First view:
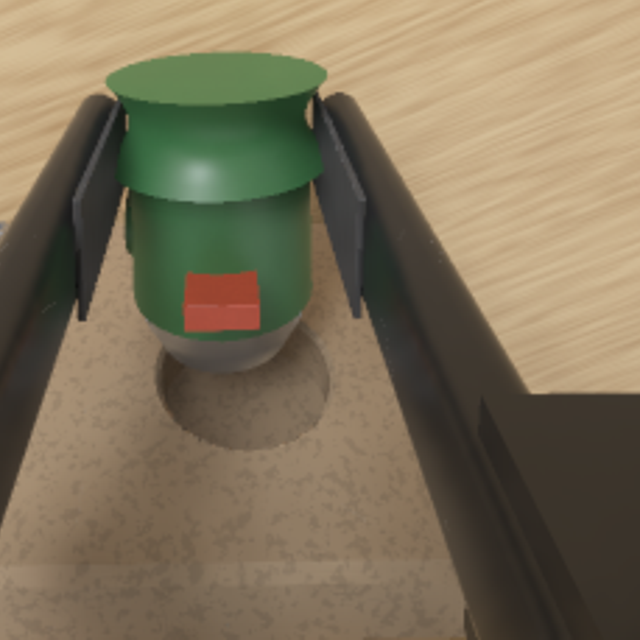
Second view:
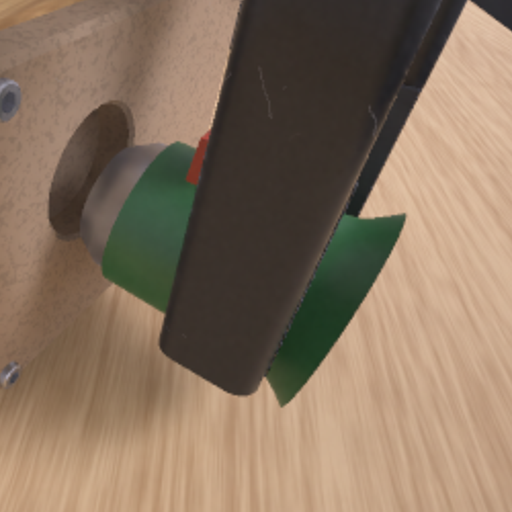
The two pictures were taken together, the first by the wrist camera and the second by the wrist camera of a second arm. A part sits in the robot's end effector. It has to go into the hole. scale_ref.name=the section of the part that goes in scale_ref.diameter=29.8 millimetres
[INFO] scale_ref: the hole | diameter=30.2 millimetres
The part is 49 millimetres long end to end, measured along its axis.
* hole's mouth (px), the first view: x=244, y=366
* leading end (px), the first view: x=224, y=328
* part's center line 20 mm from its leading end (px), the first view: x=221, y=225
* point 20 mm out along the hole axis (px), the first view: x=245, y=264
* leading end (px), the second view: x=109, y=194
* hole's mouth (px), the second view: x=94, y=173
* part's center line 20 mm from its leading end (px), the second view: x=191, y=237
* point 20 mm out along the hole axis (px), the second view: x=179, y=209
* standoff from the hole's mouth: 2.4 mm
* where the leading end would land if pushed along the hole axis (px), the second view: x=101, y=191
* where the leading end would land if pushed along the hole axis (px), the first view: x=224, y=339
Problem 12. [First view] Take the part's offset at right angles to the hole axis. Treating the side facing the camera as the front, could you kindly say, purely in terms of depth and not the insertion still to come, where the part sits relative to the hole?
Behind it
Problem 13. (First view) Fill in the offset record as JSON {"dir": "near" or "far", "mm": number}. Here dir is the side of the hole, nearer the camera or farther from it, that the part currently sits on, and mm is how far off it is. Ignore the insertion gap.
{"dir": "far", "mm": 6.3}
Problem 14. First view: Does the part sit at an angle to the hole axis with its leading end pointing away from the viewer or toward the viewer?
toward
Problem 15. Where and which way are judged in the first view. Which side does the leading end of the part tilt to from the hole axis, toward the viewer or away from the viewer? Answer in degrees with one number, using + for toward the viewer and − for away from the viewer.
+6
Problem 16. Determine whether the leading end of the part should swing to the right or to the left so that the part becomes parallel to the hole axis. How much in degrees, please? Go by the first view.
2 deg left
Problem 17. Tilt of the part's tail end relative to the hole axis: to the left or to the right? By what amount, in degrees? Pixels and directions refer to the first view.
2 deg left
